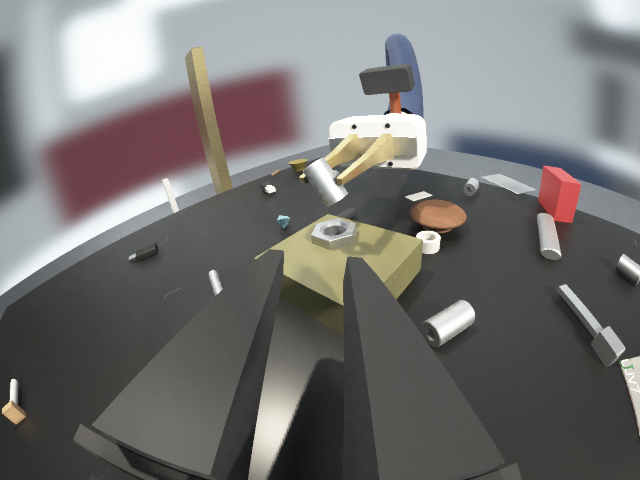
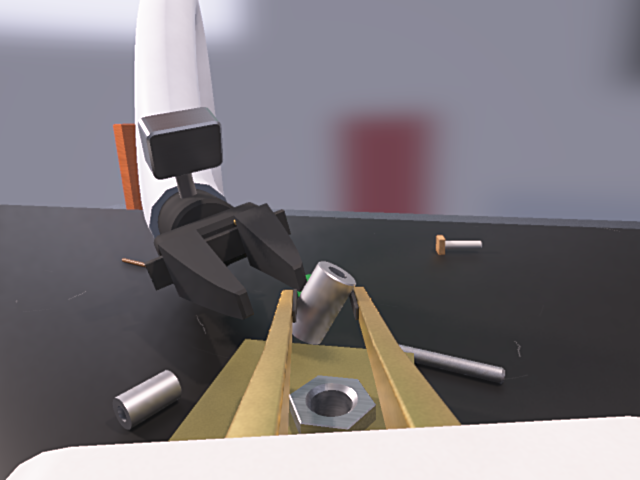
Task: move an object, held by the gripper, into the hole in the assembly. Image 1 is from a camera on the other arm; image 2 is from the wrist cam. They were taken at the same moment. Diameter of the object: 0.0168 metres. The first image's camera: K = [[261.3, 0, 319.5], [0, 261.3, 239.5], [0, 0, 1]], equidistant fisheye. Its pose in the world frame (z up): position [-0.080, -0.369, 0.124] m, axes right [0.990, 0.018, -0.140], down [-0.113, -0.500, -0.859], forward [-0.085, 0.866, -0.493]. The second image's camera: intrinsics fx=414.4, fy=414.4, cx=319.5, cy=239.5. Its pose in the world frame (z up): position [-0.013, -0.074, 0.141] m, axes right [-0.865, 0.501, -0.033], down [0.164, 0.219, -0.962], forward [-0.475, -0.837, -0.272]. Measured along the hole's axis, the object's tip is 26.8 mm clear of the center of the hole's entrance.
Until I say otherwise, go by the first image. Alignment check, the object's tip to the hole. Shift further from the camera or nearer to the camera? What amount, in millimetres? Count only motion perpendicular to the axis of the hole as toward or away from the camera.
further, 11.8 mm

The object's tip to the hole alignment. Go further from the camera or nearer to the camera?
further

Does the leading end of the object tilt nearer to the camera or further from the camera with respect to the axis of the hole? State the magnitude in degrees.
nearer, 16°

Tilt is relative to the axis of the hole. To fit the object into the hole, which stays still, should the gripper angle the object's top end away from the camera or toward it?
Angle the top end 16 degrees toward the camera.

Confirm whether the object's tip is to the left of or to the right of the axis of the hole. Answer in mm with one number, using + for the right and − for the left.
+5.0

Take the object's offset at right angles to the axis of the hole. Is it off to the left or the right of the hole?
right

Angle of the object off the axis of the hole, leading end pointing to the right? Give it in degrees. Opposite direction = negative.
+26

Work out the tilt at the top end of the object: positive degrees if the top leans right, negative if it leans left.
-26°
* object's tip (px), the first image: [337, 200]
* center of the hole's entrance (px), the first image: [333, 228]
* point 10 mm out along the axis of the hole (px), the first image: [332, 216]
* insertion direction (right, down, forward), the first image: [0.14, 0.86, 0.49]
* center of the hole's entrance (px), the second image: [331, 399]
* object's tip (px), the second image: [303, 330]
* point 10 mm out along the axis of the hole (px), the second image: [330, 377]
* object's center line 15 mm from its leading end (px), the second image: [321, 300]
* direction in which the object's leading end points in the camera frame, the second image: [-0.48, 0.85, 0.22]
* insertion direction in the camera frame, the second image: [0.03, 0.96, 0.27]
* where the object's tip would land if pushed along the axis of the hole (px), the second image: [306, 388]
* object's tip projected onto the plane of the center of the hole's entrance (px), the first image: [341, 235]
